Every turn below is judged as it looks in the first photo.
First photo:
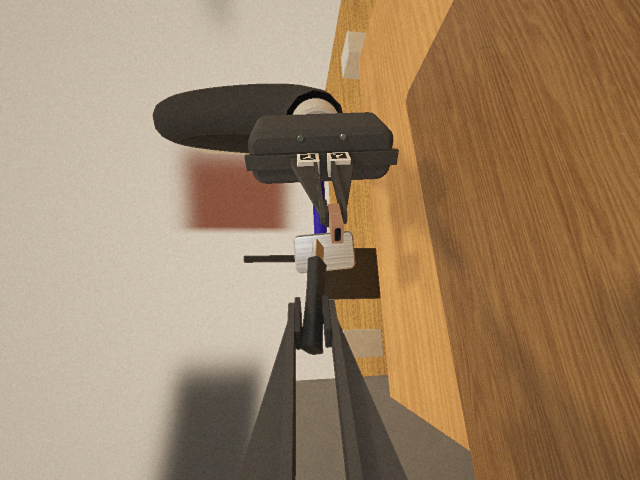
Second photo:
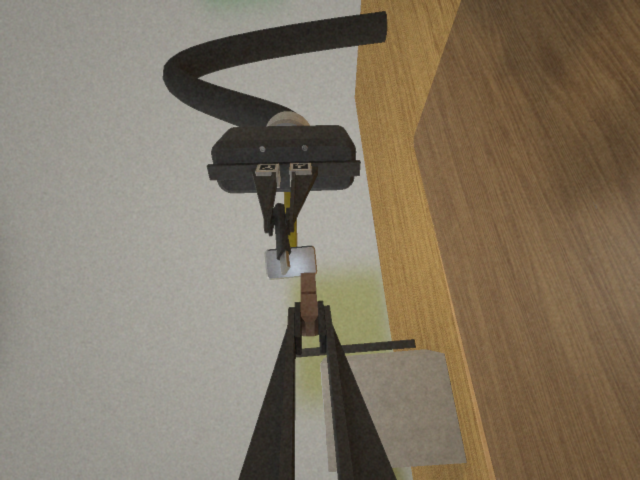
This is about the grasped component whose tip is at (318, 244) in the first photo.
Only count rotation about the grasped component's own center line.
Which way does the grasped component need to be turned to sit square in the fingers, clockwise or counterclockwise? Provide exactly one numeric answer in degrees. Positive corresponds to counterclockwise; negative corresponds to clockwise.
-27.6

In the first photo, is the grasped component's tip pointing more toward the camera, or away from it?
away

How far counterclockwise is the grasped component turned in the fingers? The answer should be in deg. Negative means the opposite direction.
27.6
